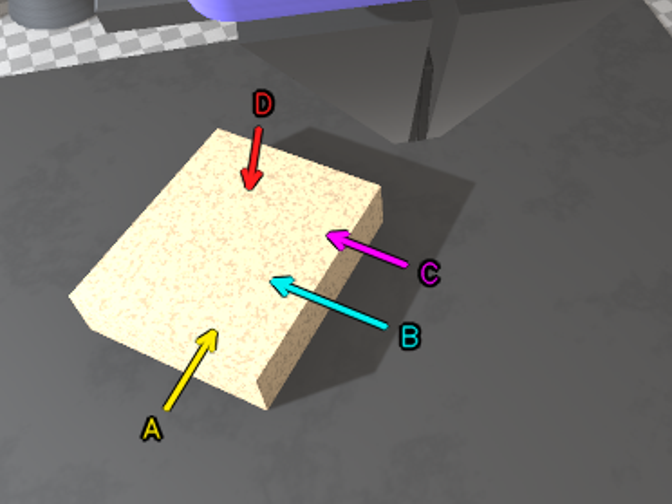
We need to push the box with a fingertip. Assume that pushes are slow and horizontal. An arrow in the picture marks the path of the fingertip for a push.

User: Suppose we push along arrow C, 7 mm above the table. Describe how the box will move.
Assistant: It slides, and turns counterclockwise by about 15° (seen from above).

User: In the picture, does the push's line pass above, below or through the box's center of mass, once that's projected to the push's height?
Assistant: Above it

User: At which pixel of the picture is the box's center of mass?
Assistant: (240, 255)

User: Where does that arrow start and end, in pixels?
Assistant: From (405, 264) to (330, 235)
